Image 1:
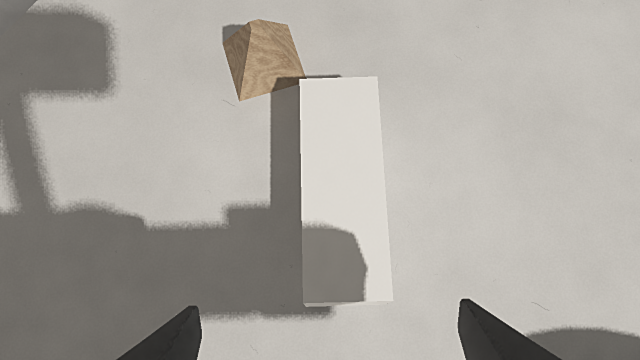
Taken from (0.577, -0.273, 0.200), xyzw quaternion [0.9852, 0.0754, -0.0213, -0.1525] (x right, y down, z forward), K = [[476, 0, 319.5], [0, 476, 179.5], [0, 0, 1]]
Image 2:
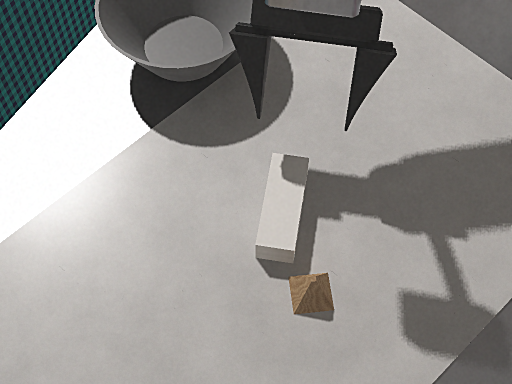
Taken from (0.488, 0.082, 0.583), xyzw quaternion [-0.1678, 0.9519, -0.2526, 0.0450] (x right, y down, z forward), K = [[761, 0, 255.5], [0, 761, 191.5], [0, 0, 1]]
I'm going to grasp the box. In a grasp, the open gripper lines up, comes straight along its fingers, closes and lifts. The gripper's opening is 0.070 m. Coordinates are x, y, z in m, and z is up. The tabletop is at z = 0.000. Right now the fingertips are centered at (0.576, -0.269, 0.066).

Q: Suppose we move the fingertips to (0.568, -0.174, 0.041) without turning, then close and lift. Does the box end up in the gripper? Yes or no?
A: No

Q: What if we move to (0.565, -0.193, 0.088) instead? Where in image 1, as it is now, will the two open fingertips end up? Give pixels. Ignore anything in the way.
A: (201, 29) and (454, 21)

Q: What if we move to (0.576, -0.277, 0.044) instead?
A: (212, 347) and (438, 342)

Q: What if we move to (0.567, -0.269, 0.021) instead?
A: (205, 318) and (399, 313)
